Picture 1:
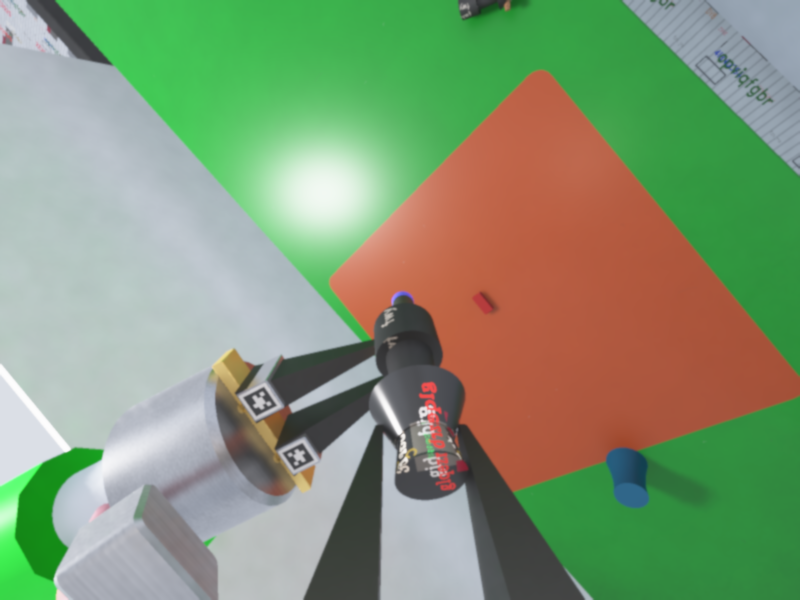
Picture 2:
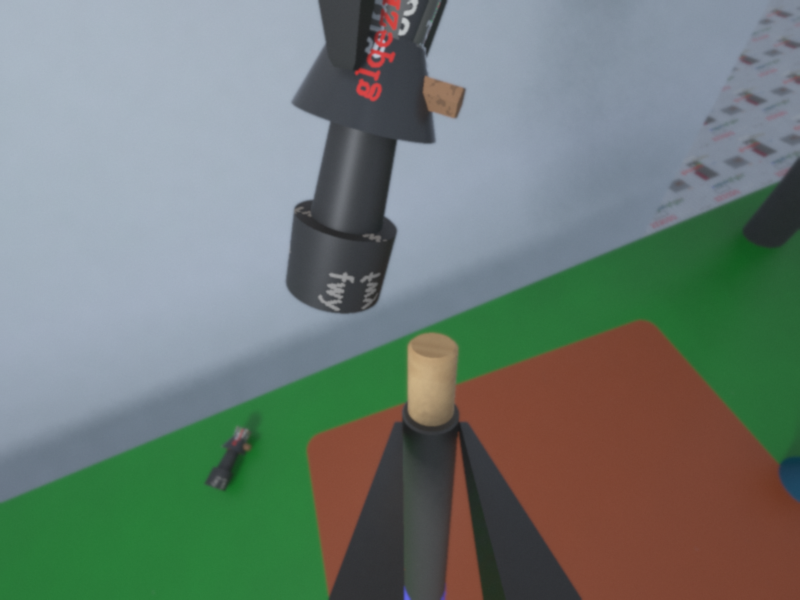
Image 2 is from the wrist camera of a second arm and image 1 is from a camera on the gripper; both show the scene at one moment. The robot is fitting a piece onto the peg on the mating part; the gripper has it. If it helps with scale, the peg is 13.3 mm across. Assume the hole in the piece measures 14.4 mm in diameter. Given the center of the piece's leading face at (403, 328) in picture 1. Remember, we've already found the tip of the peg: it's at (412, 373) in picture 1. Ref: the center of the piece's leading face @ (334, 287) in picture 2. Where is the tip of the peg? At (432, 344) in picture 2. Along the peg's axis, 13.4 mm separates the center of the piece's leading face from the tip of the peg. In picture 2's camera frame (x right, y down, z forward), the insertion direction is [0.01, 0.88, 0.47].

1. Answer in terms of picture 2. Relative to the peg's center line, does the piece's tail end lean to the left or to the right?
right
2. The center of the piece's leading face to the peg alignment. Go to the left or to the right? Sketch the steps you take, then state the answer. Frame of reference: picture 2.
Leading end at (334, 287), peg at (432, 344)
Gap along the axis ≈ 13.4 mm
Pushed straight on, it lands at (338, 329)
Its miss has a component of 93.6 px to the left
Scale that way ≈ 3.66 px/mm
Offset = 93.6 / 3.66 = 25.6 mm
Final answer: right
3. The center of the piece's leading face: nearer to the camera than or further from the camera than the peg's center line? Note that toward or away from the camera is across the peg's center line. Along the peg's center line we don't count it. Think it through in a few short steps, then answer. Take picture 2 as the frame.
Picture 2: leading end at (334, 287), peg at (432, 344)
Picture 1: leading end at (403, 328), peg at (412, 373)
Let g be the gap along the axis, d the offset away from picture 2's camera, and s the offset to the right in picture 2
s ≈ -25.6 mm
In picture 2 it looks 14.1 mm out along the axis: 0.82 g + 0.56 d + 0.09 s = 14.1
In picture 1 it looks -1.0 mm across the axis (right is positive): 0.92 d + 0.38 s = -1.0
Solving: g = 13.5 mm, d = 9.5 mm
Final answer: further
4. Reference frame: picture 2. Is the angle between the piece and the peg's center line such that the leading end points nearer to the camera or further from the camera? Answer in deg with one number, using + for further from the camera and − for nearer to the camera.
4
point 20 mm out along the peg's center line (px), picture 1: (415, 395)
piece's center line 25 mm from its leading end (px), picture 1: (411, 368)
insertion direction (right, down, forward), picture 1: [-0.03, -0.26, 0.97]
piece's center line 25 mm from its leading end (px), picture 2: (351, 196)
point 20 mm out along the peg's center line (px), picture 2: (435, 275)
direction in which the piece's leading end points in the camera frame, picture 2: [-0.25, 0.83, 0.50]
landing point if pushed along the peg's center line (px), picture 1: (402, 318)
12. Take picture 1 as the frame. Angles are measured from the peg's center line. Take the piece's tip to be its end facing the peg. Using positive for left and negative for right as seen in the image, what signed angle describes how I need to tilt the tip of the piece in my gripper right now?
-2°
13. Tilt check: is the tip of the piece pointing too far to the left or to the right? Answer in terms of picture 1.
left
